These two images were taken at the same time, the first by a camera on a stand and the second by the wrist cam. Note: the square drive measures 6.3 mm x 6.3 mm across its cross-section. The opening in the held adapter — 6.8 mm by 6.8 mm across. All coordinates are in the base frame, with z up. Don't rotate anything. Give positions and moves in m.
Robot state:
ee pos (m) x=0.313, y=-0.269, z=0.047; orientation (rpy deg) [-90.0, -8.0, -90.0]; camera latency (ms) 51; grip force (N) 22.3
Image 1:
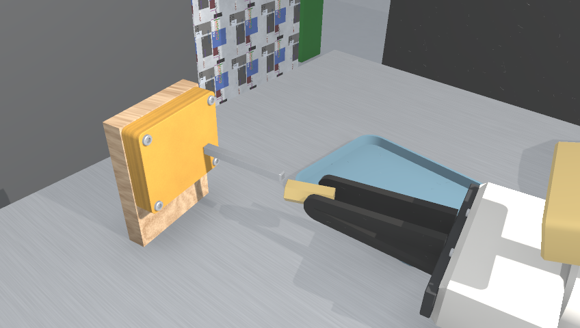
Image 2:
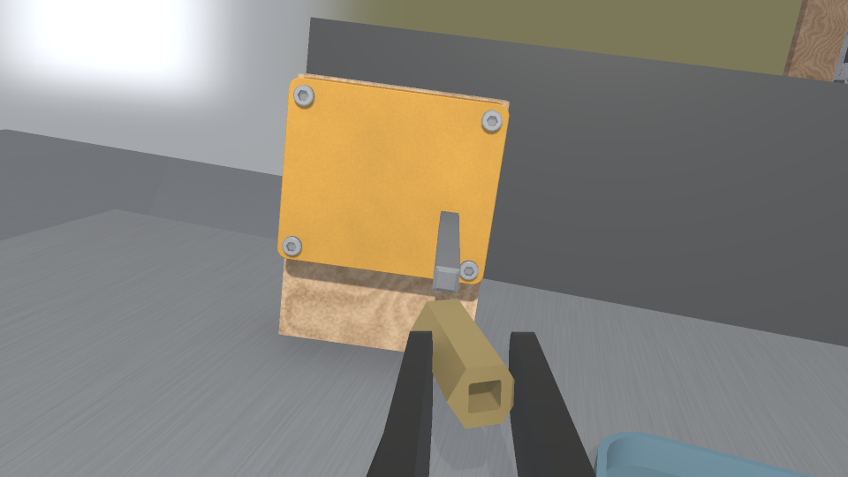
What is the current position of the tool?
x=0.313, y=-0.269, z=0.047
